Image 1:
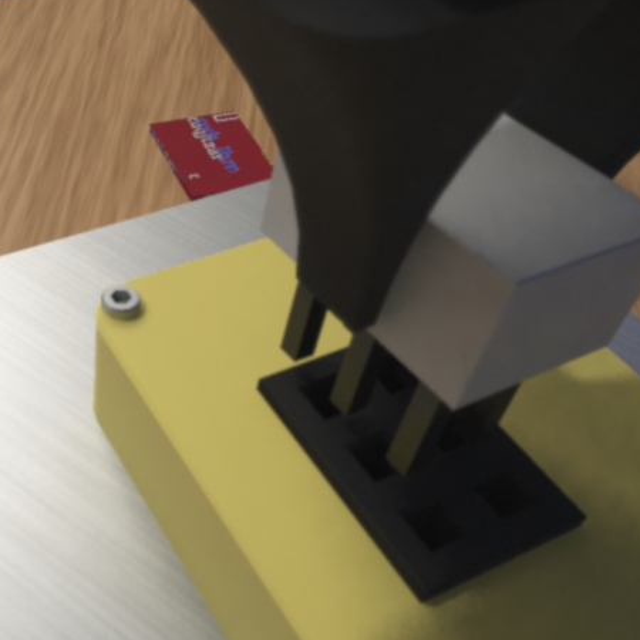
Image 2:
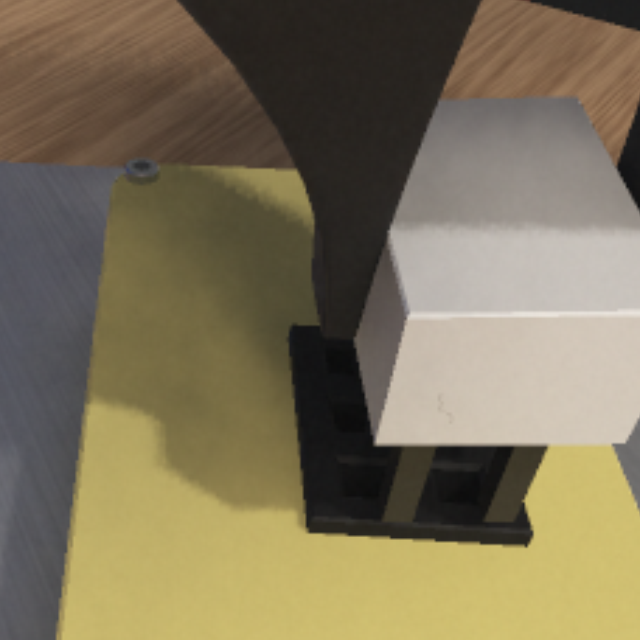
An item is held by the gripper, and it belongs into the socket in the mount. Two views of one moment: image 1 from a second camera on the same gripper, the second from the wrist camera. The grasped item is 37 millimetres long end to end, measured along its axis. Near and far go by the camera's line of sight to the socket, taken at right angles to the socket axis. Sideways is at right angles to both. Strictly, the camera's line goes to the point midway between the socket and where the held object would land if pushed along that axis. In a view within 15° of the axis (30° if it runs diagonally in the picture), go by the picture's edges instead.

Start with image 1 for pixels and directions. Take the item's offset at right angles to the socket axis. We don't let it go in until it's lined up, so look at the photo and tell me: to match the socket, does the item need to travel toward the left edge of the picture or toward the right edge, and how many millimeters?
Toward the right edge, 7 mm

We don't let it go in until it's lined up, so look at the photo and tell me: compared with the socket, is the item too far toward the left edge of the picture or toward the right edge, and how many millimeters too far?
Toward the left edge, 7 mm

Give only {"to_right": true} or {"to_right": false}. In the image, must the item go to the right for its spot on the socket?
{"to_right": true}

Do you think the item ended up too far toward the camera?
No

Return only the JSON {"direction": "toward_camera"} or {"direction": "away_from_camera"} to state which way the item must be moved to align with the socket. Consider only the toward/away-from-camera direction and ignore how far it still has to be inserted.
{"direction": "toward_camera"}

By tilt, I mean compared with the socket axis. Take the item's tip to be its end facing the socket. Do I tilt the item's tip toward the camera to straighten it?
No.

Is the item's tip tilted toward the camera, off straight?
Yes.

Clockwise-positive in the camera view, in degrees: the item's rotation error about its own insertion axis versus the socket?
-2°

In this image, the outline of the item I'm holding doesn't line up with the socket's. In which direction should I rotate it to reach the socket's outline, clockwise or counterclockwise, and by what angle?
Clockwise, 2°.
